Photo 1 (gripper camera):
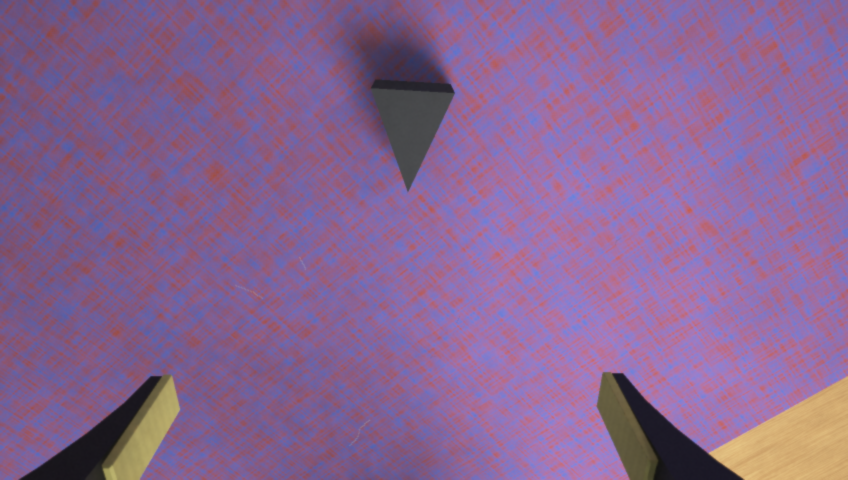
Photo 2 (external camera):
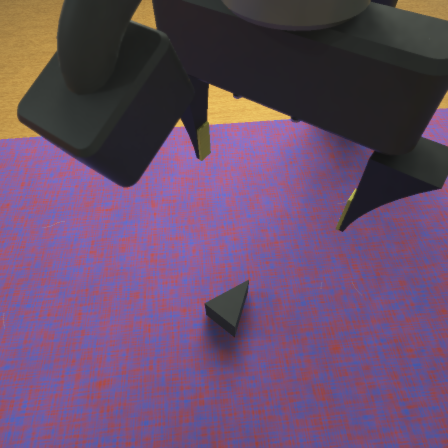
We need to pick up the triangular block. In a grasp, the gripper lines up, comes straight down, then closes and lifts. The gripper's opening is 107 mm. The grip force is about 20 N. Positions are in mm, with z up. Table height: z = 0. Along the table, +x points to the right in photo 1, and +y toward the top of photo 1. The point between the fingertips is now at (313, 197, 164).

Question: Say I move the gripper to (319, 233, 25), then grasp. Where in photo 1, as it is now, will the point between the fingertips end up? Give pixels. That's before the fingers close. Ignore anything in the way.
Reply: (413, 128)

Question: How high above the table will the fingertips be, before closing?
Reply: 25 mm

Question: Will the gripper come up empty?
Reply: No.

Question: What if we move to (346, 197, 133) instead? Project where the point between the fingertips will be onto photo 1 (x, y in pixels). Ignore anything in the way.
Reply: (502, 322)

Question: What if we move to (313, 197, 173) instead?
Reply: (390, 414)

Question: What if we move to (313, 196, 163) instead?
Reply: (389, 391)

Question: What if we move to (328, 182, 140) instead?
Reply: (442, 376)
